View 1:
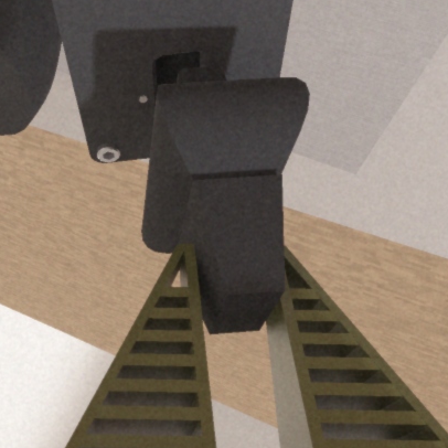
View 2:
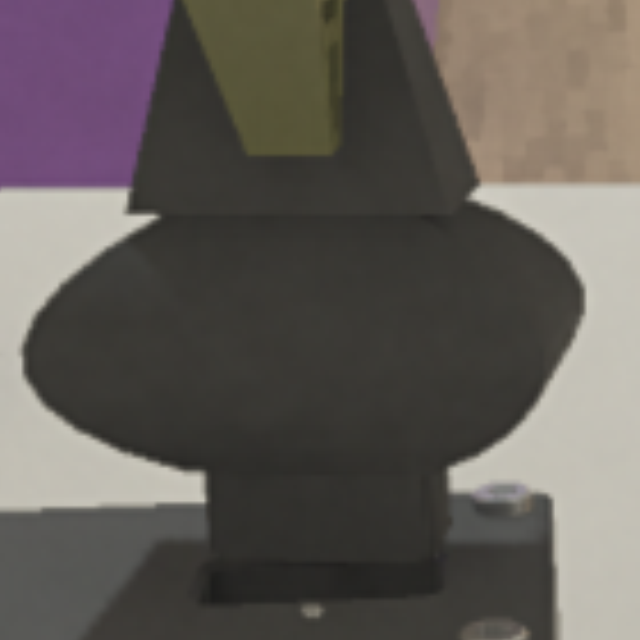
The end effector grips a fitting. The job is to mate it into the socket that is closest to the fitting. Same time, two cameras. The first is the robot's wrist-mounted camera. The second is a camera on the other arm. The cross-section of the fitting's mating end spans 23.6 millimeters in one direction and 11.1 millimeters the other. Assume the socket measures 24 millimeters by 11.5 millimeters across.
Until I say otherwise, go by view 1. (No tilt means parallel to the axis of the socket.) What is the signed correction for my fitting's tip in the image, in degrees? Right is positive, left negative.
3°
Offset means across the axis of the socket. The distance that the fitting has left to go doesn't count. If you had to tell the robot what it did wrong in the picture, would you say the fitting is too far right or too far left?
I'd say it's too far right.
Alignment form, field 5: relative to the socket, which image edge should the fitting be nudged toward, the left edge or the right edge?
Left edge
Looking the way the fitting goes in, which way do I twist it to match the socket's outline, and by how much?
Counterclockwise, 8°
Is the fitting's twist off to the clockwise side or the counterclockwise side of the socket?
clockwise
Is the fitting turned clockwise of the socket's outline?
Yes.
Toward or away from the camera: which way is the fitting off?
Away from the camera
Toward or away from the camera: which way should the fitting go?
Toward the camera
